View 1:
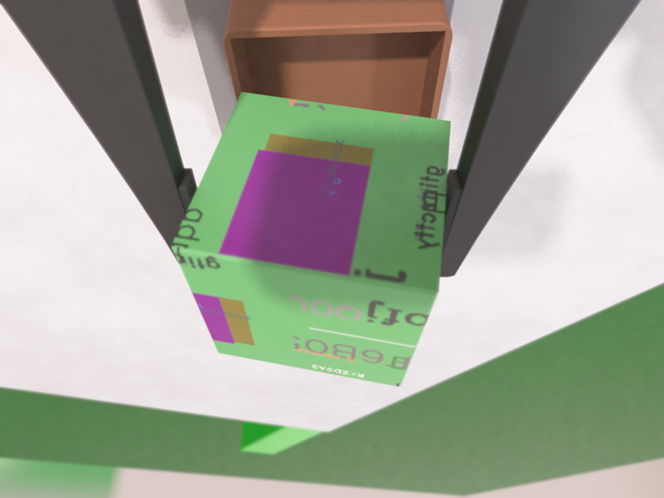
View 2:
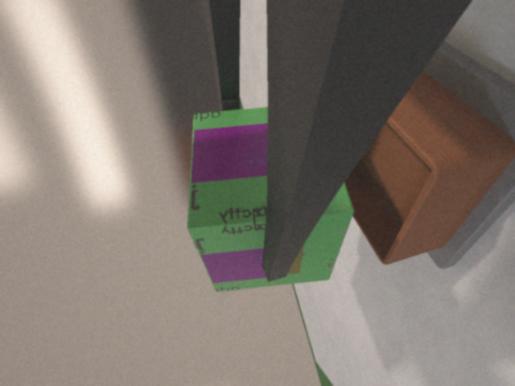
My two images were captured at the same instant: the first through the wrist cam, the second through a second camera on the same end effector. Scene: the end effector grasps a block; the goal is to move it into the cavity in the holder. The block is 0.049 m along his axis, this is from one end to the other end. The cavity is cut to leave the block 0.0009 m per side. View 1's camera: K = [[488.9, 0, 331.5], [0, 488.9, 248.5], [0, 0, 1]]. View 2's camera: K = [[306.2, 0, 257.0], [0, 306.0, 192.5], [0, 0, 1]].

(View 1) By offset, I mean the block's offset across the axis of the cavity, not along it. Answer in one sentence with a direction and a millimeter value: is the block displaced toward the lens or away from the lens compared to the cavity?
It is displaced 8 mm away from the lens.
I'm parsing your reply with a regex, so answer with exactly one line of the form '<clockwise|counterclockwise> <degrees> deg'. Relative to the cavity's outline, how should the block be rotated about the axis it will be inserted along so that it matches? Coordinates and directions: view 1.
counterclockwise 3 deg
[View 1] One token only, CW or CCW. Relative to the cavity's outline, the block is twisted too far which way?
CW
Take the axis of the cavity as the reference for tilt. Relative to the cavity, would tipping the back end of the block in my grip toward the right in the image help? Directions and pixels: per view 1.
Yes
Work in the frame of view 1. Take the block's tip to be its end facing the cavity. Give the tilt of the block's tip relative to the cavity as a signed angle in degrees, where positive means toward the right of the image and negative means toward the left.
+11°
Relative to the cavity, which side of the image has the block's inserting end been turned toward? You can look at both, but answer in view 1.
Right
